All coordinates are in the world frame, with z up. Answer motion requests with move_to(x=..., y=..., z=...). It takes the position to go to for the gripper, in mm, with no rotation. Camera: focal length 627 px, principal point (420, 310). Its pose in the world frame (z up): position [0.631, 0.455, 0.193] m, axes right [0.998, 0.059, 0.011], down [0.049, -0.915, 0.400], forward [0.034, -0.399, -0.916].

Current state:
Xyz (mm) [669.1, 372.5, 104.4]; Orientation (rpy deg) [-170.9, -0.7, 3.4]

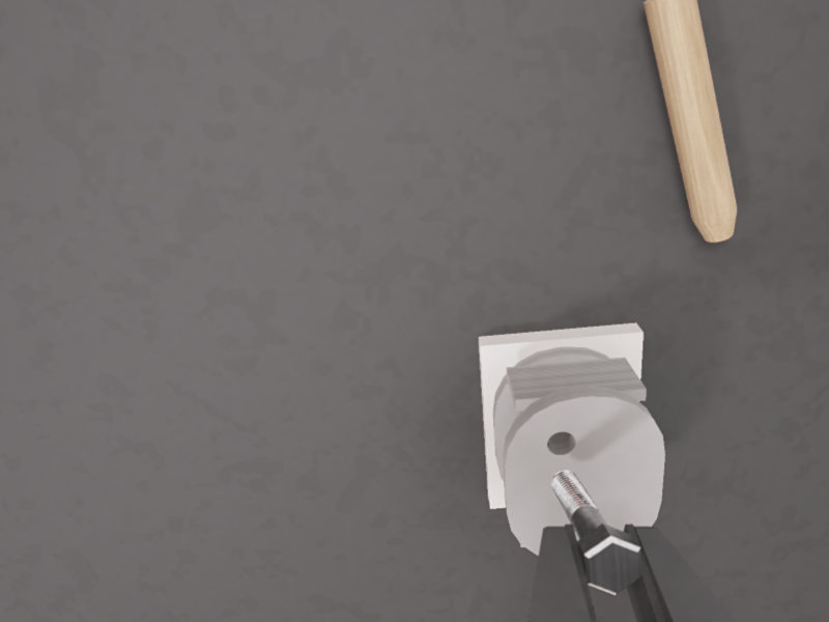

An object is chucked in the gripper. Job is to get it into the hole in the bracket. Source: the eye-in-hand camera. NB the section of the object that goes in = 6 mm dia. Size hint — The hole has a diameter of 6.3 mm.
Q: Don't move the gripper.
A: move_to(x=669.1, y=372.5, z=104.4)
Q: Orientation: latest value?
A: [-170.9, -0.7, 3.4]
